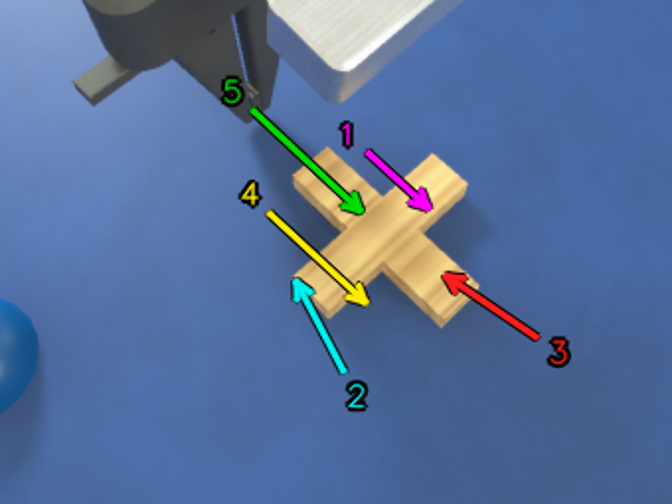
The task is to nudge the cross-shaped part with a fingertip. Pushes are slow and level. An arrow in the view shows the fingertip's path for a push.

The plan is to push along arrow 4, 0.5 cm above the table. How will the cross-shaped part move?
It slides, and turns counterclockwise by about 35° (seen from above).
